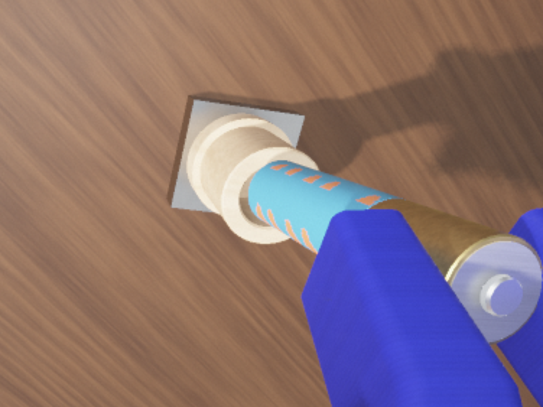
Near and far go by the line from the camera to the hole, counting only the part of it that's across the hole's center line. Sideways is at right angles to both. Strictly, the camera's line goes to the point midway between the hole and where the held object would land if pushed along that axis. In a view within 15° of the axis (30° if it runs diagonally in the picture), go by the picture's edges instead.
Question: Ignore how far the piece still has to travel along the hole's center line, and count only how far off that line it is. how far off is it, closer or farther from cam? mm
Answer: closer, 3.2 mm
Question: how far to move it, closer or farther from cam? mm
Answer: farther, 3.2 mm
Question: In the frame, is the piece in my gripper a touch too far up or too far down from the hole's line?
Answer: up
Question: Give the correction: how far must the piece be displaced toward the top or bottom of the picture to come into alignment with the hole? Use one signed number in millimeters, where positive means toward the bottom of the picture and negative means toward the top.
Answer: +1.6 mm
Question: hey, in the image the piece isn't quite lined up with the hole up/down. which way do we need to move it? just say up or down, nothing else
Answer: down
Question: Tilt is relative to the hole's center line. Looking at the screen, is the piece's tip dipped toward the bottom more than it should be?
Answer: Yes
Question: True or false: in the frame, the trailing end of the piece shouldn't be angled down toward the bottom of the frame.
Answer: False
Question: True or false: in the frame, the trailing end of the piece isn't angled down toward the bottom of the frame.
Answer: True
